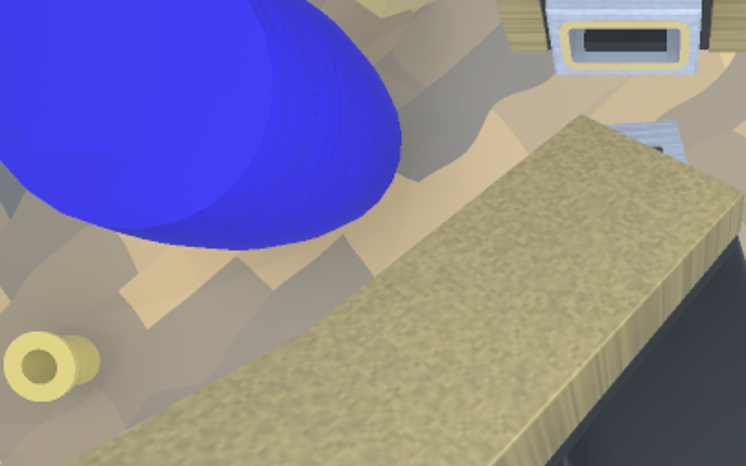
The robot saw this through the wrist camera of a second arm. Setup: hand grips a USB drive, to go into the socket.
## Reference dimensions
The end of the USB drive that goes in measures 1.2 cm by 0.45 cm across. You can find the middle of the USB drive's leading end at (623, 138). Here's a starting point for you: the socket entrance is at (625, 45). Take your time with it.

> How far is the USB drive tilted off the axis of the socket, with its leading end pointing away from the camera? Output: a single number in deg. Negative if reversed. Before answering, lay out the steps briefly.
If it were straight, the USB drive would be seen about 49° from end-on
It's seen about 37° from end-on
Its back end leans 49 - 37 = 12° towards the camera, so its leading end points away from the camera
Answer: 12
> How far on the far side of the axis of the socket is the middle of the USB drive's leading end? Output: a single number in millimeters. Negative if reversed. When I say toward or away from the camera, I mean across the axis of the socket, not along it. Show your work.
Leading end at (623, 138), socket at (625, 45)
Gap along the axis ≈ 9.5 mm
Pushed straight in, it lands at (625, 77)
Its miss has a component of 31.2 px away from the camera
Scale that way ≈ 6.44 px/mm
Offset = 31.2 / 6.44 = 4.8 mm
Answer: 4.8
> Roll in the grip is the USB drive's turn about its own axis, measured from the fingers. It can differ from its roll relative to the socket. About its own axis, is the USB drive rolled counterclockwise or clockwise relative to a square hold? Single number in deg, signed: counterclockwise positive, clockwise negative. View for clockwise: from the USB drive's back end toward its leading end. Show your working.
Across its leading end, its midline runs from (571, 141) to (675, 135)
Square in the fingers, that would run from (571, 144) to (675, 133)
So it's rolled about 3° clockwise
Answer: -3
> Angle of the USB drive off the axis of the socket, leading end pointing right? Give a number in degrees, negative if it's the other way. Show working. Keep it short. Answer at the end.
Leading end at (623, 138)
30 mm back along its center line: (662, 344)
If it were straight, that would be at (619, 382)
The difference has a component of 40.8 px right
At about 10.88 px/mm, that's 40.8 / 10.88 = 3.7 mm
Its back end leans asin(3.7 / 30) = 7° that way, so its leading end points left
Answer: -7
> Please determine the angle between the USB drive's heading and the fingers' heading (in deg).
43°
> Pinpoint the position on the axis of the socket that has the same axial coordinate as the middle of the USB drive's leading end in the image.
(623, 108)
